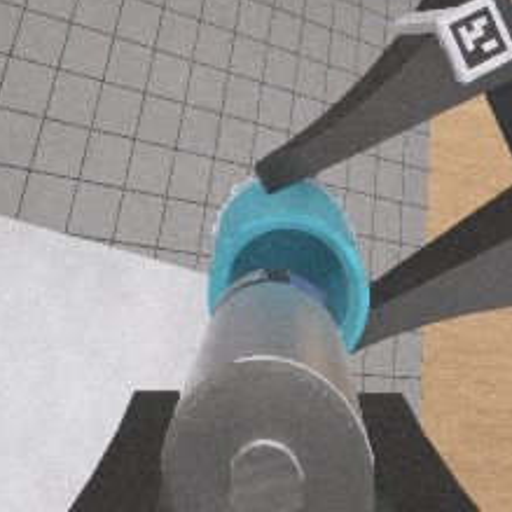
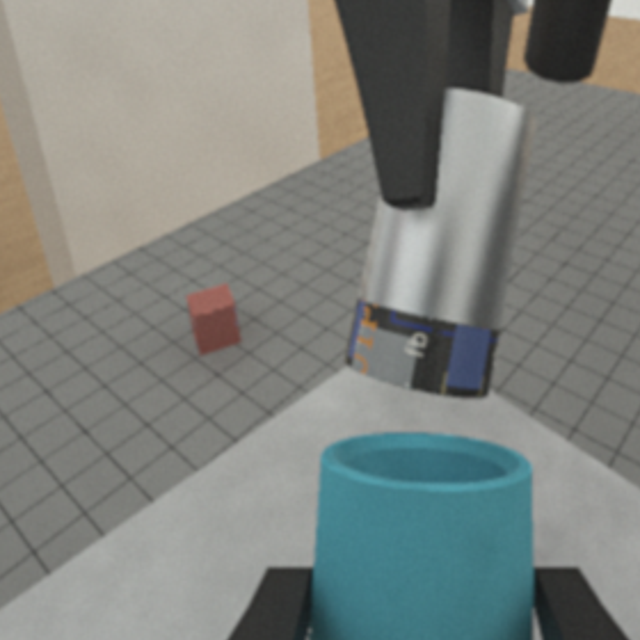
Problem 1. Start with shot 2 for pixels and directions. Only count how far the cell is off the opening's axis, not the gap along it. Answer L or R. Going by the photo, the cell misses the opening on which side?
L
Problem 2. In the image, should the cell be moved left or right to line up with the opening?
Right
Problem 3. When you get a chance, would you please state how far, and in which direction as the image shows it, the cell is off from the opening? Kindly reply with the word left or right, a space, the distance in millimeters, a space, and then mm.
left 2.1 mm
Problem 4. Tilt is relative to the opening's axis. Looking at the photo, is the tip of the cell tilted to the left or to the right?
To the left.
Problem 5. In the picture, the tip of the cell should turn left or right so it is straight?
right
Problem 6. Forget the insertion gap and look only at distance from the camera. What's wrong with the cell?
Too far from the camera.
